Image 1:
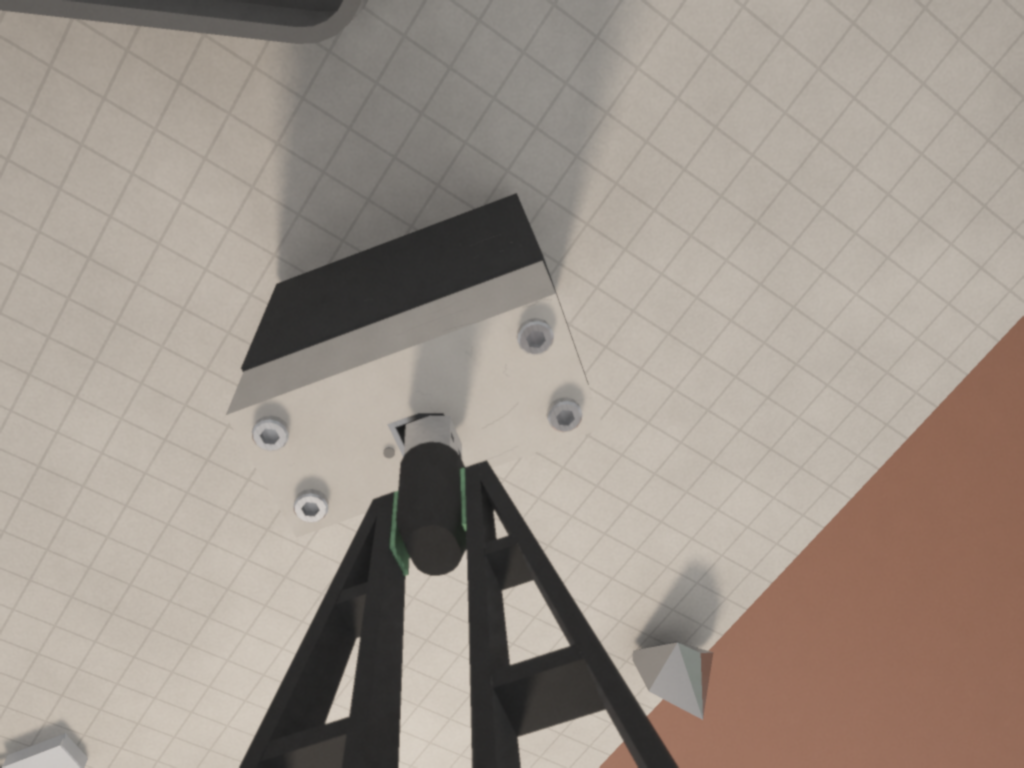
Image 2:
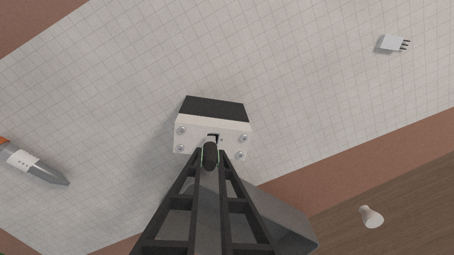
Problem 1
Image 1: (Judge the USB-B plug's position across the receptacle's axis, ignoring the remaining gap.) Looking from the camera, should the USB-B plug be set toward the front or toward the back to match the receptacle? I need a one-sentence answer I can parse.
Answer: It should be set toward the back.

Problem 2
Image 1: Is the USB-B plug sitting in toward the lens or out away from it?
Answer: in

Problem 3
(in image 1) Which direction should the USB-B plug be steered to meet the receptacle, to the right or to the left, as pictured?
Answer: It should be steered to the left.

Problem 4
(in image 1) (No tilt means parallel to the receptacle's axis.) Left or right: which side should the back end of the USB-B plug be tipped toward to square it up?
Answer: Right
